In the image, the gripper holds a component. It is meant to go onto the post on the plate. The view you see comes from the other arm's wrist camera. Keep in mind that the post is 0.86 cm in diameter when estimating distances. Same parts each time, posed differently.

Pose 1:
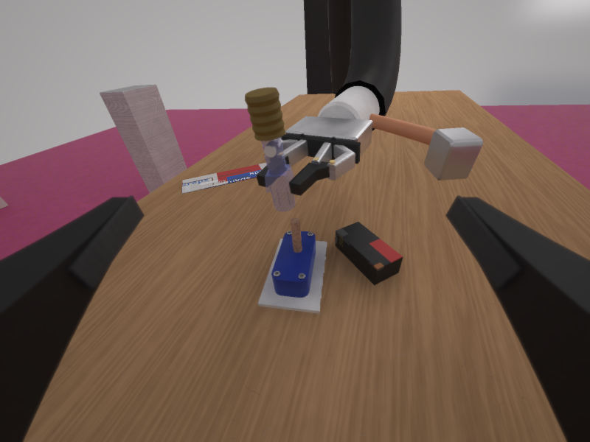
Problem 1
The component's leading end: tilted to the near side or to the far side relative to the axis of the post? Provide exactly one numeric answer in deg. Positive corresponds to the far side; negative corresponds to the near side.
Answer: 5
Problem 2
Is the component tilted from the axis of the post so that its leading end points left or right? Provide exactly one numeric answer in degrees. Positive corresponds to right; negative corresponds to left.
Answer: 4
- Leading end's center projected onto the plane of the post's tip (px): [286, 215]

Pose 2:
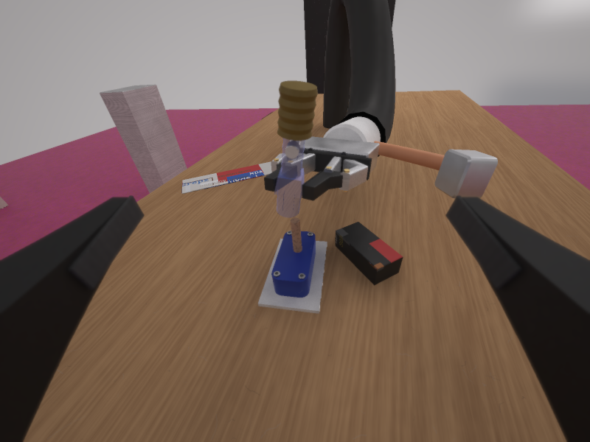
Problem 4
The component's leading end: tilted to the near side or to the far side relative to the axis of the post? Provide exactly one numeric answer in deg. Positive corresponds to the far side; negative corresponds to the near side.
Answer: 6
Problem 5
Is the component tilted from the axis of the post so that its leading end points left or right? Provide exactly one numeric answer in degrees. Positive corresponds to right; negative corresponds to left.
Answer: -9
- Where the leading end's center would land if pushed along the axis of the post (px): [289, 226]

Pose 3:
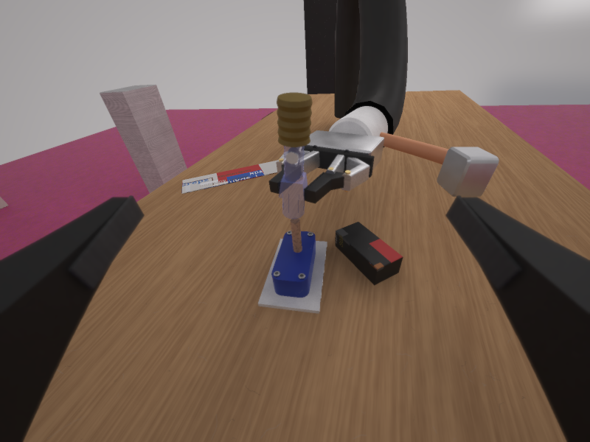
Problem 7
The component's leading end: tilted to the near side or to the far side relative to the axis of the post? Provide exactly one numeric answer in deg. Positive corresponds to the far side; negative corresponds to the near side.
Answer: 5
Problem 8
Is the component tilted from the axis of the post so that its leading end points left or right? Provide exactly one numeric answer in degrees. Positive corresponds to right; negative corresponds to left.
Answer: -5
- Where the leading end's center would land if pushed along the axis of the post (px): [294, 219]

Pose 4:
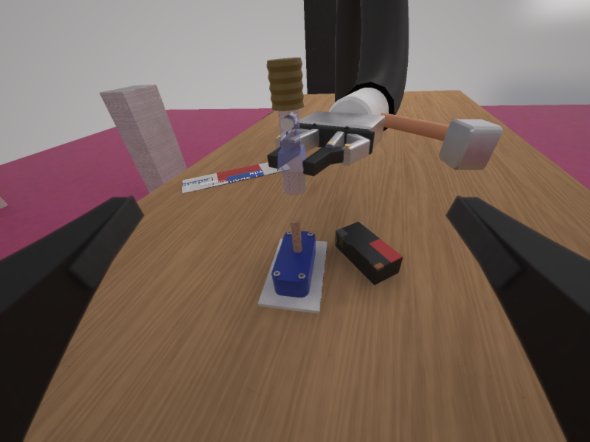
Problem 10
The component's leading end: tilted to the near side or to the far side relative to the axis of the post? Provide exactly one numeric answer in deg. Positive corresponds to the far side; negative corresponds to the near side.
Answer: 0
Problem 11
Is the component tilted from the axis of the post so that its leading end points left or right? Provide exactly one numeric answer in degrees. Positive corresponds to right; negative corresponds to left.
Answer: 0
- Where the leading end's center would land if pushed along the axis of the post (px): [297, 215]

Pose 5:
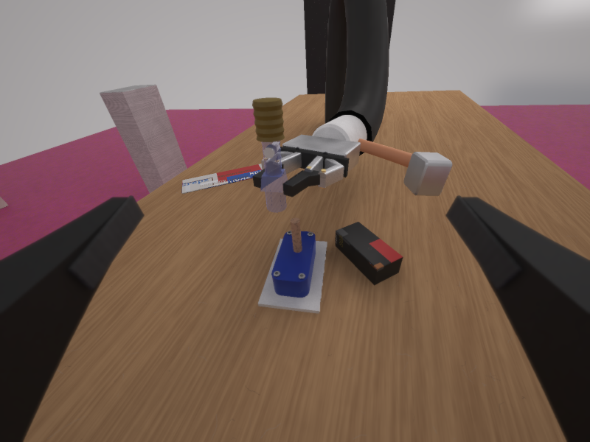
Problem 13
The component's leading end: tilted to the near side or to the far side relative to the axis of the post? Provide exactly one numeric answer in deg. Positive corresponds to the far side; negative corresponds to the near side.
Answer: -2
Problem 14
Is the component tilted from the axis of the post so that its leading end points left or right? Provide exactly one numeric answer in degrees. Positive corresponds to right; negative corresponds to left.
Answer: -2
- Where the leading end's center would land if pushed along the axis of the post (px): [277, 209]

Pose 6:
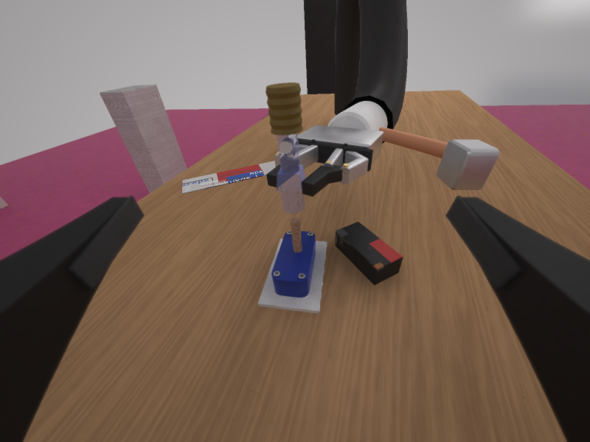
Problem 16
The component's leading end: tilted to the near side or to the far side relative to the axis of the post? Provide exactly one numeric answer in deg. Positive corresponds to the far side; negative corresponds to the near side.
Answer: 0
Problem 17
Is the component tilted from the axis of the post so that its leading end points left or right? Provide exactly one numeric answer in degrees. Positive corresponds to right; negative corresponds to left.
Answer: 0
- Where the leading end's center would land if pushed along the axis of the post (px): [295, 220]

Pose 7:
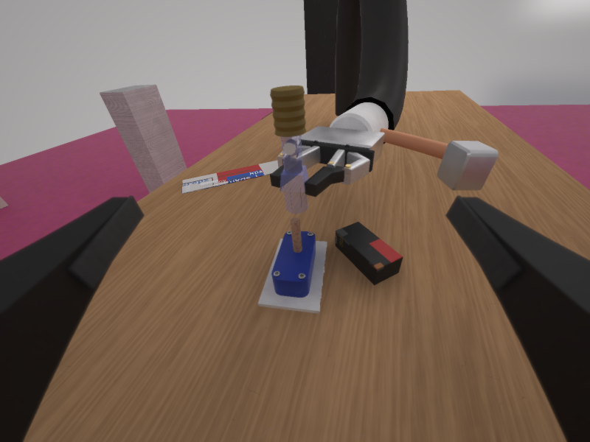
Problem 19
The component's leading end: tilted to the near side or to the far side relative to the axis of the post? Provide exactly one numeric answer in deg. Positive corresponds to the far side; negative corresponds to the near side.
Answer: 0
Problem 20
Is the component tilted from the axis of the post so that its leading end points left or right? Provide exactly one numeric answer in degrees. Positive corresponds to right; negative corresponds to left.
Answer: 0
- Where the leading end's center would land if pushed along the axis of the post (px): [297, 218]

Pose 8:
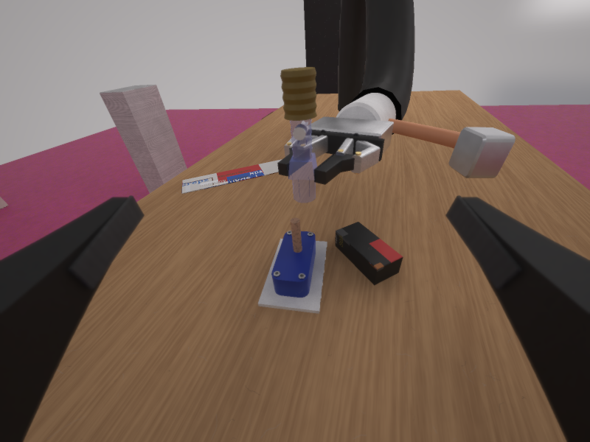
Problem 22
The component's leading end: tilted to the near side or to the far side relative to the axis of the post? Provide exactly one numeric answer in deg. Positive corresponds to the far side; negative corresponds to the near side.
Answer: 0
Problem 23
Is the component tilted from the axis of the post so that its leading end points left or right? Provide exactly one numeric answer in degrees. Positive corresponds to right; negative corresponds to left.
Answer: 0
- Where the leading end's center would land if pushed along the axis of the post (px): [305, 217]
